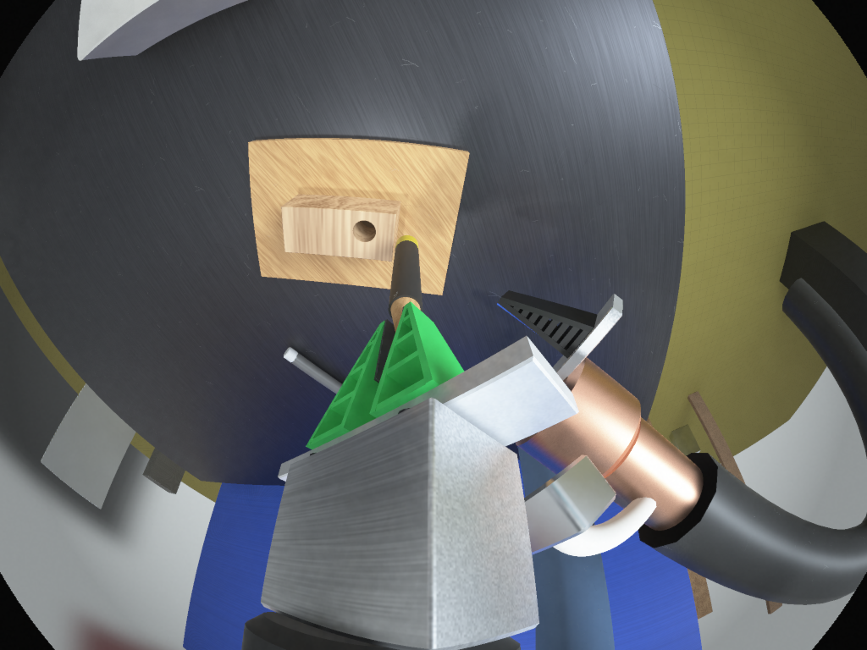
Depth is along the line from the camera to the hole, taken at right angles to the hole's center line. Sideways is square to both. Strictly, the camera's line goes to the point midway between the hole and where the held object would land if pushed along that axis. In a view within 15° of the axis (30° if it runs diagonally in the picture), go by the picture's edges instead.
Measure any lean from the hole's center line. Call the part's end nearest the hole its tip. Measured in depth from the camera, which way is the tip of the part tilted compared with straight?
Away from the camera
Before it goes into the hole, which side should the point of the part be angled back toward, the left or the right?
It should be angled back toward the right.
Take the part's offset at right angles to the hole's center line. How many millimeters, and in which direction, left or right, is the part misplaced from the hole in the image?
28 mm, right
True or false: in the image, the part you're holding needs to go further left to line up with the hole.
True
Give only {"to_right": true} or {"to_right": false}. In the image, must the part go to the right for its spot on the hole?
{"to_right": false}
